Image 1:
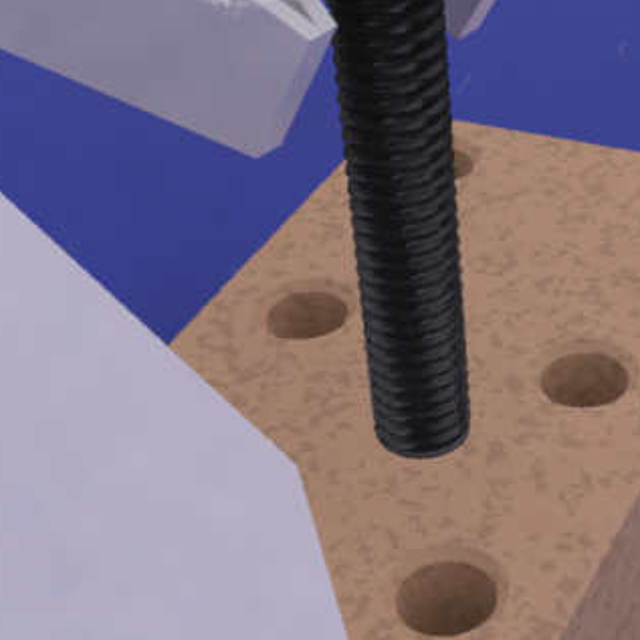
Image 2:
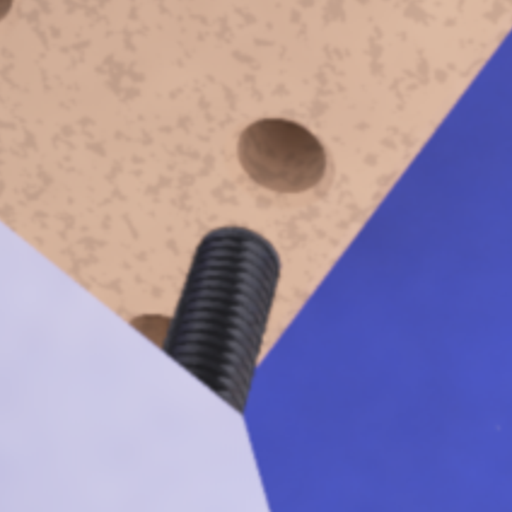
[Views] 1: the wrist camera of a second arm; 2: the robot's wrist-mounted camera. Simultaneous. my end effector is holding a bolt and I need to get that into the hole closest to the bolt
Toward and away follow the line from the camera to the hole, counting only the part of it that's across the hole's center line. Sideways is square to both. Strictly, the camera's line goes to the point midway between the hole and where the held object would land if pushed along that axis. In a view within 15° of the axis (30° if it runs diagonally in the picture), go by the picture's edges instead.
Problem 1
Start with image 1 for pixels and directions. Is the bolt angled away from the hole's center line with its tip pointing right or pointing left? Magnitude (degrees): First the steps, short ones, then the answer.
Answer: Tip at (423, 431)
30 mm back along its center line: (399, 162)
If it were straight, that would be at (391, 169)
The difference has a component of 9.0 px right
At about 11.37 px/mm, that's 9.0 / 11.37 = 0.8 mm
Its tail end leans asin(0.8 / 30) = 2° that way, so its tip points left
Answer: 2° left
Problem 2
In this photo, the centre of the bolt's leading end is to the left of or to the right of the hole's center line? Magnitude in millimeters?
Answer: 0.3 mm left
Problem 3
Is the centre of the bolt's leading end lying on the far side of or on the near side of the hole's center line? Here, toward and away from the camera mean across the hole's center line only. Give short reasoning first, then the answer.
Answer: Image 1: tip at (423, 431), hole at (445, 589)
Image 2: tip at (239, 258), hole at (279, 163)
Let g be the gap along the axis, d the offset away from image 1's camera, and s the offset to the right in image 1
s ≈ -0.3 mm
In image 1 it looks 16.2 mm out along the axis: 0.7 g + 0.72 d = 16.2
In image 2 it looks 11.5 mm out along the axis: 0.63 g - 0.74 d - 0.25 s = 11.5
Solving: g = 20.8 mm, d = 2.3 mm
Answer: far side
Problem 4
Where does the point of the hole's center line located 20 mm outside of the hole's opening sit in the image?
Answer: (428, 452)
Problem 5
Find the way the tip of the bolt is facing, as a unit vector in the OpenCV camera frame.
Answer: [0.04, 0.73, 0.68]
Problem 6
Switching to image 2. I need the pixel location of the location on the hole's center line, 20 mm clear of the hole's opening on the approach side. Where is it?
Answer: (245, 268)
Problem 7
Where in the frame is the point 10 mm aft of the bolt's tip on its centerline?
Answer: (221, 317)
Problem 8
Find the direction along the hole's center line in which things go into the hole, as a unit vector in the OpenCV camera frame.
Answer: [0.11, -0.76, 0.64]
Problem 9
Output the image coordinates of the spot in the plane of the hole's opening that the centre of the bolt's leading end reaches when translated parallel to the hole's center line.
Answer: (275, 147)
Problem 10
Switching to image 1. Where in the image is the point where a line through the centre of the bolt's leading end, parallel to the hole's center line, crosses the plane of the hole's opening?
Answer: (440, 575)
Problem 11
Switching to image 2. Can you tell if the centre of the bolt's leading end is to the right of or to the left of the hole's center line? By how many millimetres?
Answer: 1.0 mm left
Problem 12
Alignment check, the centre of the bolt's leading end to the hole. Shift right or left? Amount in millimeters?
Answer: 1.0 mm right
